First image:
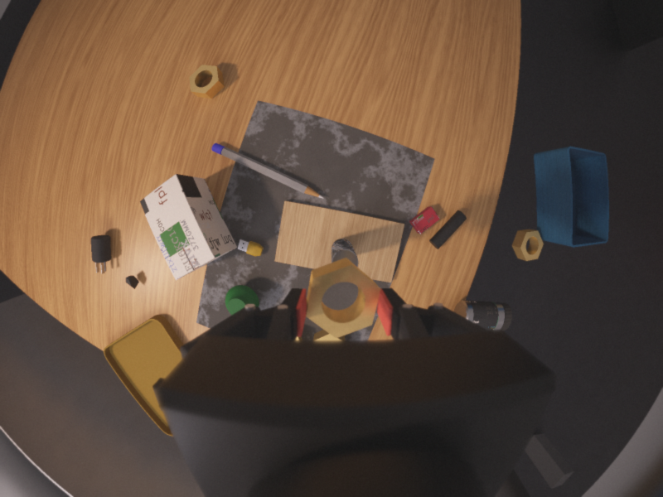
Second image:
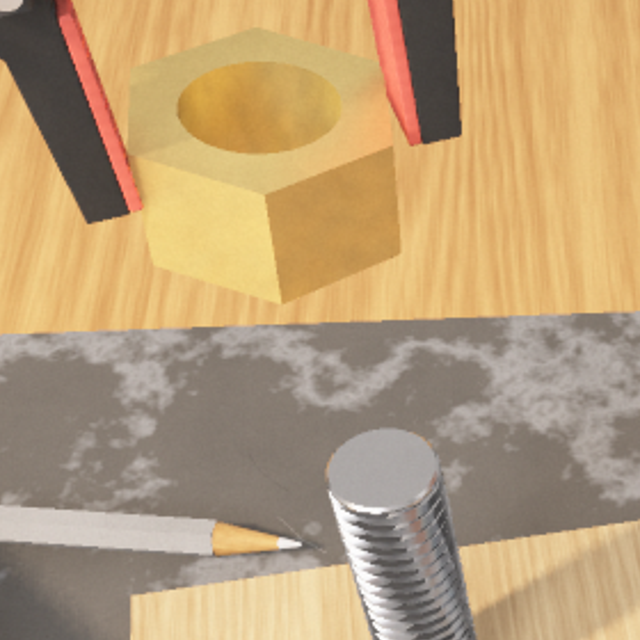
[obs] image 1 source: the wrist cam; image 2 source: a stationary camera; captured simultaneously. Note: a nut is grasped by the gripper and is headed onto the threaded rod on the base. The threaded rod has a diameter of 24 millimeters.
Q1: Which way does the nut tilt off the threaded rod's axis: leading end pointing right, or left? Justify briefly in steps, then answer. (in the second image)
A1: Leading end at (277, 217)
20 mm back along its center line: (260, 108)
If it were straight, that would be at (247, 111)
The difference has a component of 13.1 px right
At about 6.66 px/mm, that's 13.1 / 6.66 = 2.0 mm
Its tail end leans asin(2.0 / 20) = 6° that way, so its leading end points left
=> Left
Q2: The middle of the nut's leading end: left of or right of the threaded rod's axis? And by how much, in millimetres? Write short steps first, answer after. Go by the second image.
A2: Leading end at (277, 217), threaded rod at (382, 467)
Gap along the axis ≈ 67.5 mm
Pushed straight on, it lands at (354, 492)
Its miss has a component of 33.4 px left
Scale that way ≈ 5.04 px/mm
Offset = 33.4 / 5.04 = 6.6 mm
=> Left, 6.6 mm
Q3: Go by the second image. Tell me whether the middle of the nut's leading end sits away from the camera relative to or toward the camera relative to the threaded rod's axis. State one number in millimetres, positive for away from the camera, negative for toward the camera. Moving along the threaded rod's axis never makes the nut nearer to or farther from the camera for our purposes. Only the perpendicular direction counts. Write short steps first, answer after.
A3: The second image: leading end at (277, 217), threaded rod at (382, 467)
The first image: leading end at (339, 291), threaded rod at (345, 262)
Let g be the gap along the axis, d the offset away from the second image's camera, and s the offset to the right in the second image
s ≈ -6.6 mm
In the second image it looks 43.0 mm out along the axis: 0.69 g + 0.72 d + 0.01 s = 43.0
In the first image it looks 17.0 mm out along the axis: 0.21 g - 0.93 d + 0.29 s = 17.0
Solving: g = 67.7 mm, d = -5.1 mm
=> -5.1
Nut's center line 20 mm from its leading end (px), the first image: (343, 302)
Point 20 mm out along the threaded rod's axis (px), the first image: (346, 267)
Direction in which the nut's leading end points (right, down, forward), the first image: [-0.10, -0.15, 0.98]
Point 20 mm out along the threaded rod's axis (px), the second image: (364, 396)
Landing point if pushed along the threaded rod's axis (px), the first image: (336, 267)
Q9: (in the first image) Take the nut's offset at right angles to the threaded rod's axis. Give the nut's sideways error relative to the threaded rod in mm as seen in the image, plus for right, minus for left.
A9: -7.0 mm
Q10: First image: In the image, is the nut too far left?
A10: Yes
